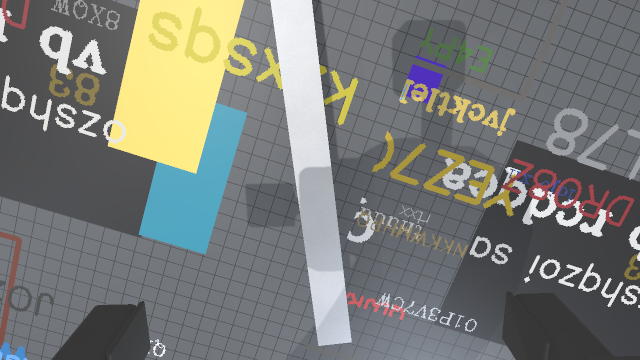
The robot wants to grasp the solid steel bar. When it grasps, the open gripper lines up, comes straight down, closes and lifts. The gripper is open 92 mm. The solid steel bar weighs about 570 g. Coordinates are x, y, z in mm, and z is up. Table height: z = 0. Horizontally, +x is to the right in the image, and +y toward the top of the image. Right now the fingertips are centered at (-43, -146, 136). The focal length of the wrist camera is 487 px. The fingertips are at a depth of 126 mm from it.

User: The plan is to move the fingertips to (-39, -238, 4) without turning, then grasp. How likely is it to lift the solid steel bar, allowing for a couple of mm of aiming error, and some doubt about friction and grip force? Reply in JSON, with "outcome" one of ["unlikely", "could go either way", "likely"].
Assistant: {"outcome": "could go either way"}

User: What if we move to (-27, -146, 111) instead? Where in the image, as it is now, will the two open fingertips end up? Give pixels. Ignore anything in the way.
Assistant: (226, 278) and (524, 270)

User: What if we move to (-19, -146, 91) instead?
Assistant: (259, 251) and (523, 244)

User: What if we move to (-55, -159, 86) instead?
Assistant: (163, 278) and (415, 271)

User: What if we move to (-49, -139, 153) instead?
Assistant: (90, 337) and (507, 325)

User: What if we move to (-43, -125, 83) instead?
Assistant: (191, 186) and (452, 180)

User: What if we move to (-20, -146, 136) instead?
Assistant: (235, 323) and (590, 314)

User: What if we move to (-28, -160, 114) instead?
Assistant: (222, 322) and (517, 314)
